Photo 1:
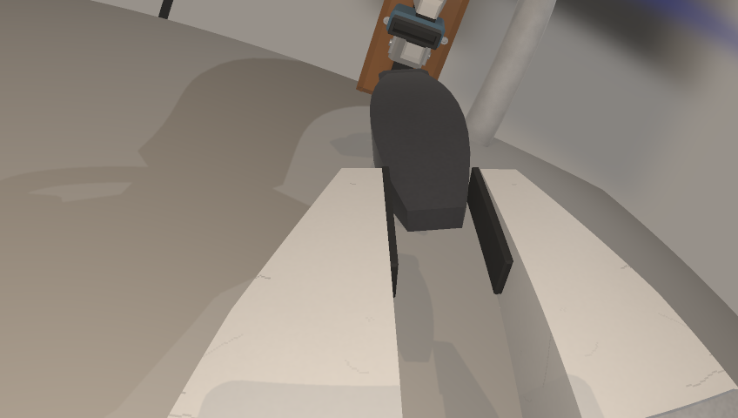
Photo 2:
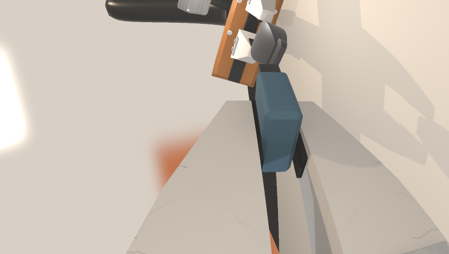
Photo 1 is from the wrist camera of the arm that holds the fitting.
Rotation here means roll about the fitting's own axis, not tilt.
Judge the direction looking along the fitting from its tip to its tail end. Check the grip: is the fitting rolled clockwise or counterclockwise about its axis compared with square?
clockwise
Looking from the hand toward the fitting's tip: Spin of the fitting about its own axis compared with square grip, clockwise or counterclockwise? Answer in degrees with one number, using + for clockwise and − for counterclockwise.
-5
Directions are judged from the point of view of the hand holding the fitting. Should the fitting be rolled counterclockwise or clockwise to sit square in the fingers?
clockwise
